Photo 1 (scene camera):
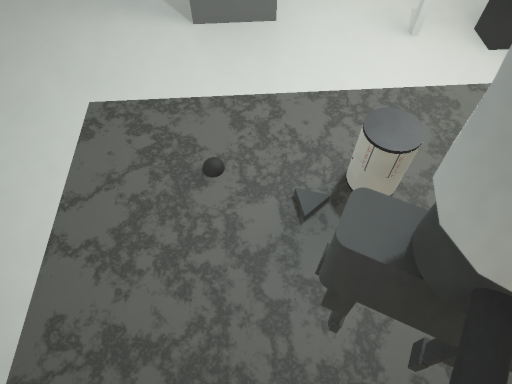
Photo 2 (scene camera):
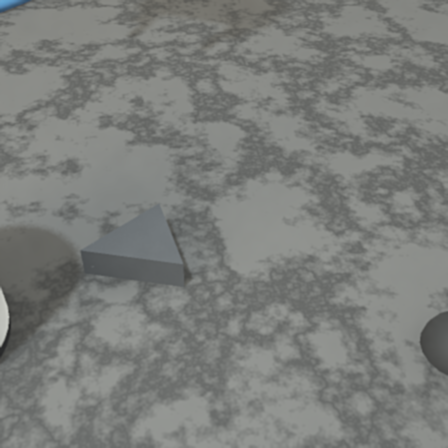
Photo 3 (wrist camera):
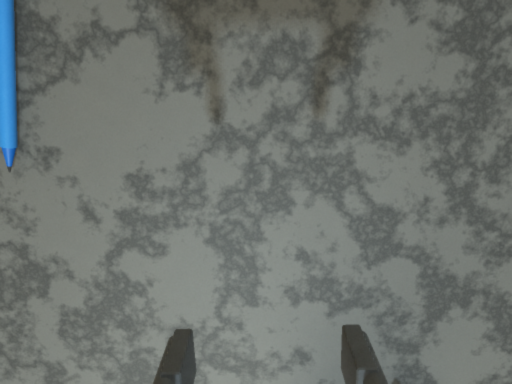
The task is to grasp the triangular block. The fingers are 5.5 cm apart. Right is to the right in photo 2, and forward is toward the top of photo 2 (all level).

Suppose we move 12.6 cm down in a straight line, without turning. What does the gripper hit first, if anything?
Nothing
